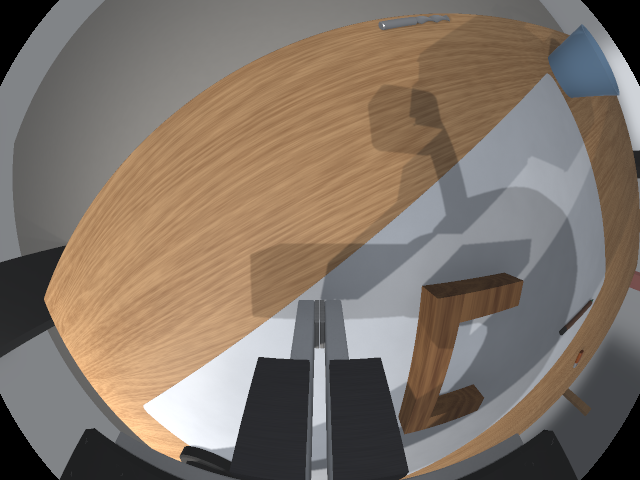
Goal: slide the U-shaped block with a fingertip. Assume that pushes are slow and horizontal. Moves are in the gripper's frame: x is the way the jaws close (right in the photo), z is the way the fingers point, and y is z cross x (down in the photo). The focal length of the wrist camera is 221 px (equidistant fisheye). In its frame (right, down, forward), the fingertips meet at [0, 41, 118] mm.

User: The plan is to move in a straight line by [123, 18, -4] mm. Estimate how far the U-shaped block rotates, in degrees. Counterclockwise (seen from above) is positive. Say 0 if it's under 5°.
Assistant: -38

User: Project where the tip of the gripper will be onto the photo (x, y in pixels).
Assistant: [487, 321]

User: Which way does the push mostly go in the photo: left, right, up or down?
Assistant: right

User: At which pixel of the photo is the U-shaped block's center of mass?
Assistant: [447, 367]

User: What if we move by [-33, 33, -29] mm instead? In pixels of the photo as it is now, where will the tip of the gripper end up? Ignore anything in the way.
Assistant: [260, 385]
